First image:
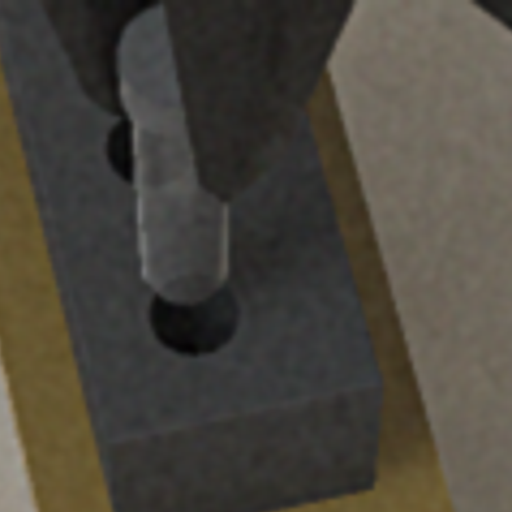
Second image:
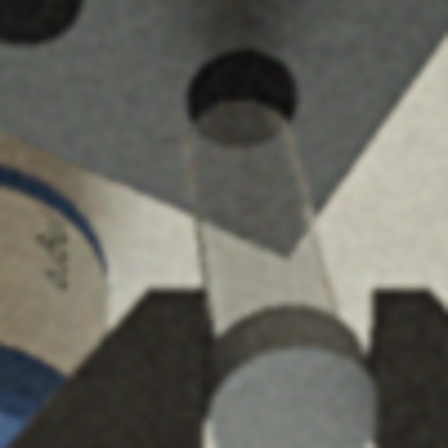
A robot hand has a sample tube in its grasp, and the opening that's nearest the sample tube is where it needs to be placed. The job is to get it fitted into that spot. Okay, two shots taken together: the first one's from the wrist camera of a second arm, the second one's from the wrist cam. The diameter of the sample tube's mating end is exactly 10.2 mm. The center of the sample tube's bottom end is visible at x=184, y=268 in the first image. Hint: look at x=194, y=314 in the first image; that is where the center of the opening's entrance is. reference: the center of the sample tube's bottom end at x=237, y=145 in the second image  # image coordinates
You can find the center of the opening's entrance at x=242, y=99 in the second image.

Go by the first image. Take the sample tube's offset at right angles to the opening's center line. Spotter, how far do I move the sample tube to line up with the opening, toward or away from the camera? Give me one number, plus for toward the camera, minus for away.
+1.0 mm
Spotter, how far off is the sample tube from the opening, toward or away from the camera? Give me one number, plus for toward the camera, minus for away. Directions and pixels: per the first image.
-1.0 mm
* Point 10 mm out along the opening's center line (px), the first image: x=191, y=270
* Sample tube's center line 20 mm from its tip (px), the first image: x=181, y=168
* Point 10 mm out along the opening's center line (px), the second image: x=252, y=152
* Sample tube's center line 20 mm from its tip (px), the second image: x=262, y=265
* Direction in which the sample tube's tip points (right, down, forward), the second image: [-0.13, -0.43, 0.90]
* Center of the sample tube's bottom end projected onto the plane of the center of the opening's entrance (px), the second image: x=229, y=99
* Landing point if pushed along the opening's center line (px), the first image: x=187, y=307
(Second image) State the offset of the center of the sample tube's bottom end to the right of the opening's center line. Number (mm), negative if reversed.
-1.2
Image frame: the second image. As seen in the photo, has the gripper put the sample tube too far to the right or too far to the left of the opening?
It has put it too far to the left.
